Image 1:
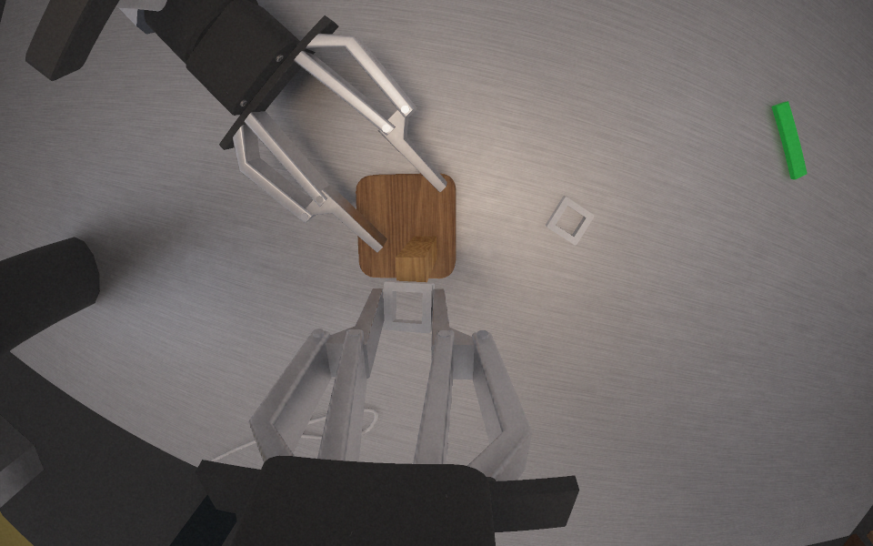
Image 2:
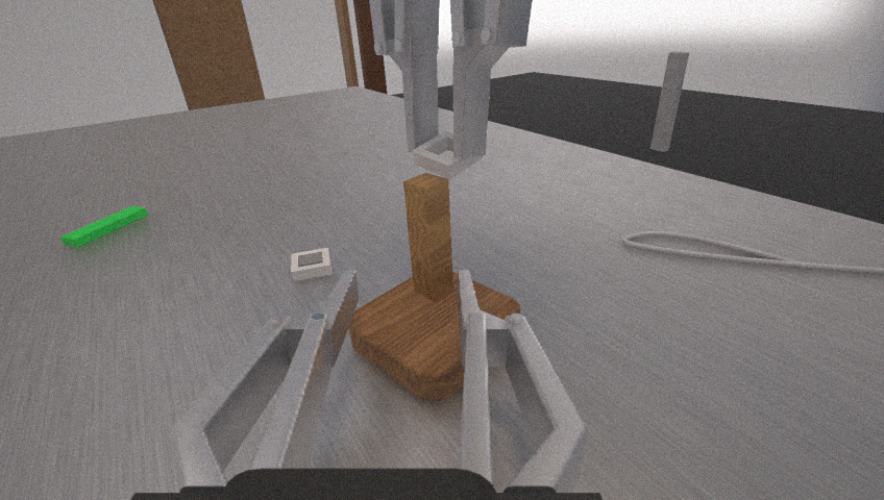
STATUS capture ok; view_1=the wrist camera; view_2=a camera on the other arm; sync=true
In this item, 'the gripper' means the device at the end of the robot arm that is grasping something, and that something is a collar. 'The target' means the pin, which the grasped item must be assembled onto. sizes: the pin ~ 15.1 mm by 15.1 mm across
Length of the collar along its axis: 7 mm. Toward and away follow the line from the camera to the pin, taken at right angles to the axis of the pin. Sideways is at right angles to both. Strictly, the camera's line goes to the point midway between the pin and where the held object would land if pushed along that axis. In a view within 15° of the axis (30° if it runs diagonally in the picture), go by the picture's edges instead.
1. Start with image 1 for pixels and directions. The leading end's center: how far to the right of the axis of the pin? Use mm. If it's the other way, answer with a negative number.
8.0

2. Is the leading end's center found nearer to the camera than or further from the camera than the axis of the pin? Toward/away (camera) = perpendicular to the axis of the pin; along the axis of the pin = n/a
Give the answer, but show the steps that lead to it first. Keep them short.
Image 1: leading end at (410, 305), pin at (410, 271)
Image 2: leading end at (448, 161), pin at (425, 180)
Let g be the gap along the axis, d the offset away from image 1's camera, and s the offset to the right in image 1
s ≈ 8.0 mm
In image 1 it looks 14.7 mm out along the axis: 0.3 g + 0.95 d - 0.06 s = 14.7
In image 2 it looks 8.5 mm out along the axis: 0.94 g + 0.09 d + 0.33 s = 8.5
Solving: g = 4.9 mm, d = 14.4 mm
Answer: Further

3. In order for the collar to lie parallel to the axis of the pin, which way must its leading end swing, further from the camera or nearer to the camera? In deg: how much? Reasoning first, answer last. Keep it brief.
Leading end at (410, 305)
10 mm back along its center line: (405, 308)
If it were straight, that would be at (407, 312)
The difference has a component of 2.1 px nearer to the camera
At about 1.88 px/mm, that's 2.1 / 1.88 = 1.1 mm
Its tail end leans asin(1.1 / 10) = 6° that way, so its leading end points further from the camera
Answer: 6° nearer

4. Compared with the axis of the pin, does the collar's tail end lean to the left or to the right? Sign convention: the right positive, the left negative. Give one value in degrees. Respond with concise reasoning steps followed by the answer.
Leading end at (410, 305)
10 mm back along its center line: (405, 308)
If it were straight, that would be at (407, 312)
The difference has a component of 3.6 px to the left
At about 2.04 px/mm, that's 3.6 / 2.04 = 1.8 mm
Its tail end leans asin(1.8 / 10) = 10° that way, so its leading end points to the right
Answer: -10
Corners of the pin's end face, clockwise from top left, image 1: (395, 257), (424, 257), (425, 286), (396, 285)
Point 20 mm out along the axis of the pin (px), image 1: (404, 282)
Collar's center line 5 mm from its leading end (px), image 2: (447, 151)
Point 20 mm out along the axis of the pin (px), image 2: (422, 137)
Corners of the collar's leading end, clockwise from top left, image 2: (413, 164), (447, 144), (484, 157), (450, 180)
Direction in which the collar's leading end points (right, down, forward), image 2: [0.09, 0.75, 0.66]
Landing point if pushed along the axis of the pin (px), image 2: (448, 170)
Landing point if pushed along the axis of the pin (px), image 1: (412, 302)
